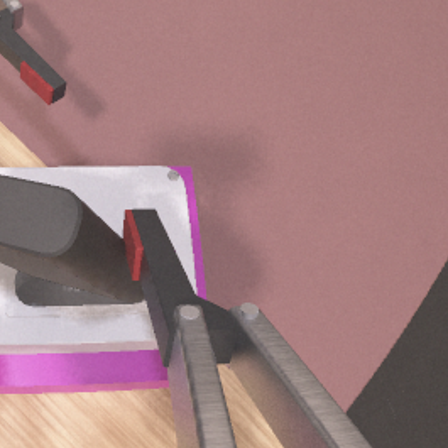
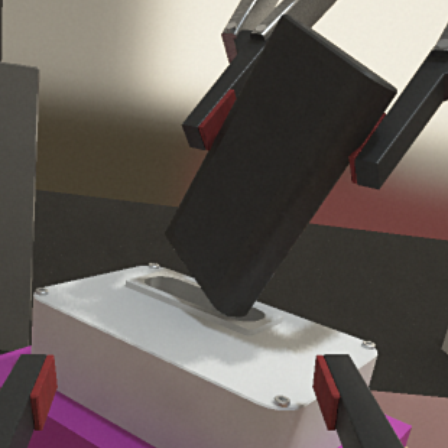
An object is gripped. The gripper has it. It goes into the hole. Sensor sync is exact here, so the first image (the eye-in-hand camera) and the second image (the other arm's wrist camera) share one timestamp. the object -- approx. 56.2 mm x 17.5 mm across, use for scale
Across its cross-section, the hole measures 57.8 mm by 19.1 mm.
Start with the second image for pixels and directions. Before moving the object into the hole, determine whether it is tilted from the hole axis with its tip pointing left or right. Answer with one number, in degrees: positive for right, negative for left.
-20
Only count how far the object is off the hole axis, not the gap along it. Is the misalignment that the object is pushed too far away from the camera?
No
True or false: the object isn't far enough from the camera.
True
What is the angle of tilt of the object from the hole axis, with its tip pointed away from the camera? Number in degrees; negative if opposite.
10
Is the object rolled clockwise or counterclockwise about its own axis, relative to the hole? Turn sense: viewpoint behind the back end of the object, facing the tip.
Clockwise
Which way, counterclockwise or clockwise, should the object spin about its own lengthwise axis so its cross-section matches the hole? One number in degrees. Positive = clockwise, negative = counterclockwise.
-20
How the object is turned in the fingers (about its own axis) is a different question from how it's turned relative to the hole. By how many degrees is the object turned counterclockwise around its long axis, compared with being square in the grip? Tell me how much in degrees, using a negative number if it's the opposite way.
-18
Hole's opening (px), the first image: (84, 283)
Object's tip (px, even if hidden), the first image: (85, 268)
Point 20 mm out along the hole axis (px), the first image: (89, 271)
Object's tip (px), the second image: (203, 272)
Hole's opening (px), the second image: (202, 297)
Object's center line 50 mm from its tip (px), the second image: (267, 165)
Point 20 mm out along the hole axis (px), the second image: (209, 251)
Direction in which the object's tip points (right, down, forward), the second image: [-0.45, 0.73, 0.52]
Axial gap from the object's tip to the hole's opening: 11.8 mm
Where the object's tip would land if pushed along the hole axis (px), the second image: (199, 299)
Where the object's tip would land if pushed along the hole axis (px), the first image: (82, 275)
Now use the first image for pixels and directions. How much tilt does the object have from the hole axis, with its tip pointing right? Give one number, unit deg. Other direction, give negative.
22
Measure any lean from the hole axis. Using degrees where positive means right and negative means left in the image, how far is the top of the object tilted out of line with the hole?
-22°
